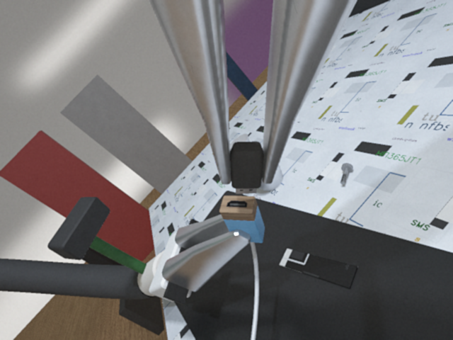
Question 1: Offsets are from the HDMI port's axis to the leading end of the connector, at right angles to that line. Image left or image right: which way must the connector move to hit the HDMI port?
Image left
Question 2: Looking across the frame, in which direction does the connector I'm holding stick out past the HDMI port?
To the right.
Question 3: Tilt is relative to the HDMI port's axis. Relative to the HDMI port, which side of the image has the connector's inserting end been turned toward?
Left
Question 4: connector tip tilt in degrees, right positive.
-11
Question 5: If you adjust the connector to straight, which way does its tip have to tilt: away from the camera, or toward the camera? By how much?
Toward the camera, 8 degrees
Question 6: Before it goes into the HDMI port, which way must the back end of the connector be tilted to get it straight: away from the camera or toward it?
The back end must be tilted 8° away from the camera.
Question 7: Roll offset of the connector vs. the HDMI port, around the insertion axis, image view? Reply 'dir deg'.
ccw 12
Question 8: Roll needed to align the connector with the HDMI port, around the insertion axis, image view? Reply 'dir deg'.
cw 12
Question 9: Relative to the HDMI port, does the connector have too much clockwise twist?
No.
